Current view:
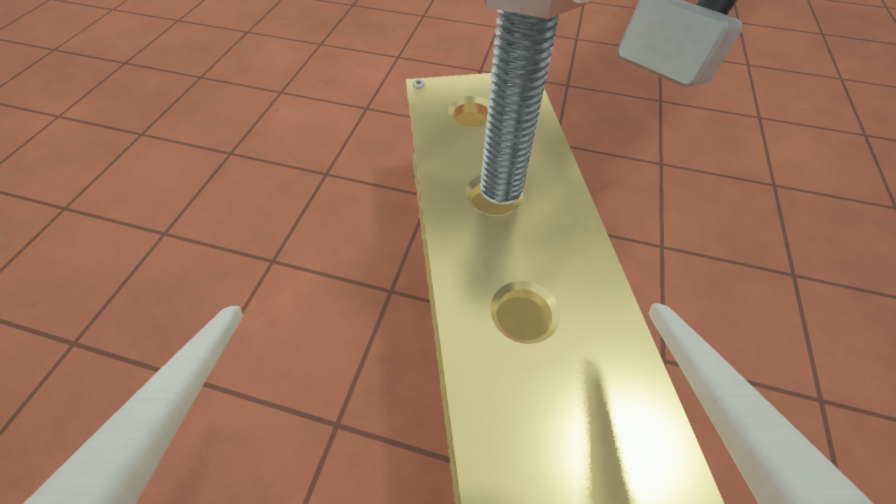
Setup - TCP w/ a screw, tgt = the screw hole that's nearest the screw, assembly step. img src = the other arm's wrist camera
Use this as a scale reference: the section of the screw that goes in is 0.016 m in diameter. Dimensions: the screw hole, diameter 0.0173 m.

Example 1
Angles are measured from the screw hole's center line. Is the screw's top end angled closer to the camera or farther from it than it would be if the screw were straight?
It's angled farther from the camera.
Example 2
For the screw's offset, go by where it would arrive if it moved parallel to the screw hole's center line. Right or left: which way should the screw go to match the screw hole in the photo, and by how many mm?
Left, 2.2 mm
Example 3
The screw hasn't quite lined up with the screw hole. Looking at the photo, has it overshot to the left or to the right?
It has overshot to the right.
